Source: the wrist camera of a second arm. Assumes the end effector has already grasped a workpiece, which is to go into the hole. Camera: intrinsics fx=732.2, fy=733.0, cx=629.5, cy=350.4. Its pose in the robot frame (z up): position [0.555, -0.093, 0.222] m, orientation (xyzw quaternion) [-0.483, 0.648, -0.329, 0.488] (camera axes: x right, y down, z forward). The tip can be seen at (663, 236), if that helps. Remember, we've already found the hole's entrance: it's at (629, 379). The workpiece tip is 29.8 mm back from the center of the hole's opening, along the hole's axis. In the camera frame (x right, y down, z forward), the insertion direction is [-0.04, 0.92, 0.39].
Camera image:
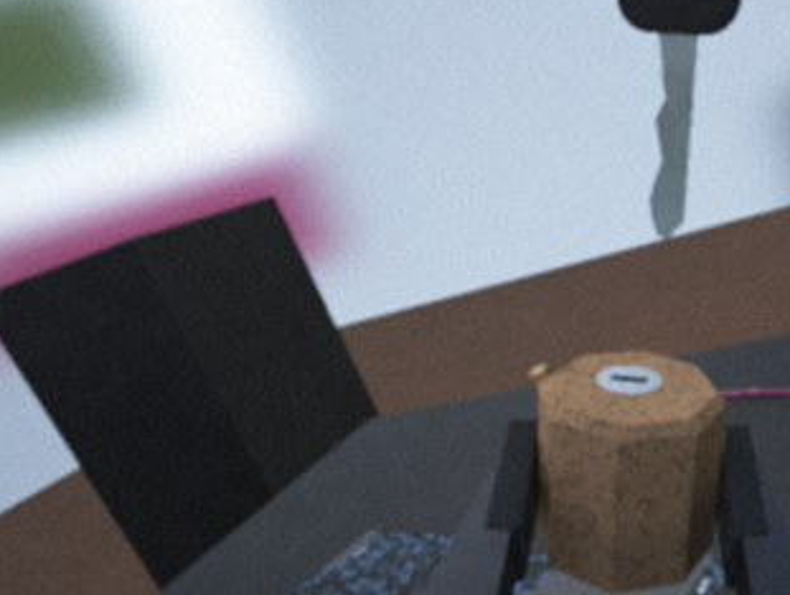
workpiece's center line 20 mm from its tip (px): (671, 118)
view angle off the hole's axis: 65°
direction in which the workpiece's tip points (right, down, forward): [-0.05, 0.92, 0.40]
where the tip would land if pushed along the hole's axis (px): (654, 386)
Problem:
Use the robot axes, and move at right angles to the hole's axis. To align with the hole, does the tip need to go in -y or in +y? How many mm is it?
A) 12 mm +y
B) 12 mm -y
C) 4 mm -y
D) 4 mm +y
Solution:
D
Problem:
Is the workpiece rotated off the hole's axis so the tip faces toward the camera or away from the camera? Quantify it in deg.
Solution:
0°
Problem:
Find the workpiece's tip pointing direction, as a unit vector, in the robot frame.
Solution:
[0.10, 0.35, -0.93]
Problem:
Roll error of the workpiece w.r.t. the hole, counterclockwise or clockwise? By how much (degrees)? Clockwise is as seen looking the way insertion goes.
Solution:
Can't tell exactly from this view: somewhere between 26° clockwise and 5° counterclockwise. I'd look again from closer, or from another side.
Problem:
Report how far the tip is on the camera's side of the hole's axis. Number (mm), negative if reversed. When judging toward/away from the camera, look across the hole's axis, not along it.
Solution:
3
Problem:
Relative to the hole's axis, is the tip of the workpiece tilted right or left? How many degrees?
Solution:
0°
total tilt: 0°
